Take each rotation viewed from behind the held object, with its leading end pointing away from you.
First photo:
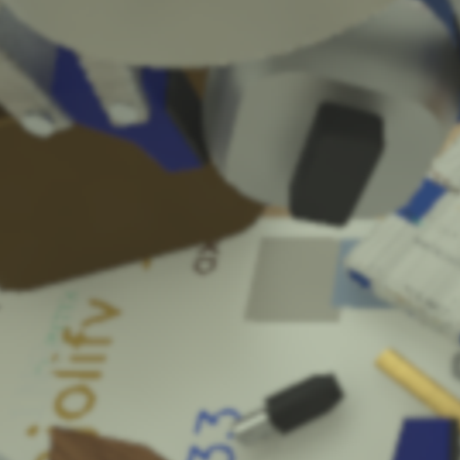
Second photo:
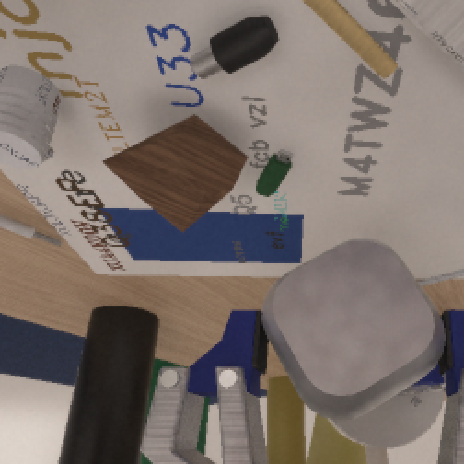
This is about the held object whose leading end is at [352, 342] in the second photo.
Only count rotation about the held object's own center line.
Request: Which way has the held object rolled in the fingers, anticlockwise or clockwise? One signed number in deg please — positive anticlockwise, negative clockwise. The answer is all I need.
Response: 31.0
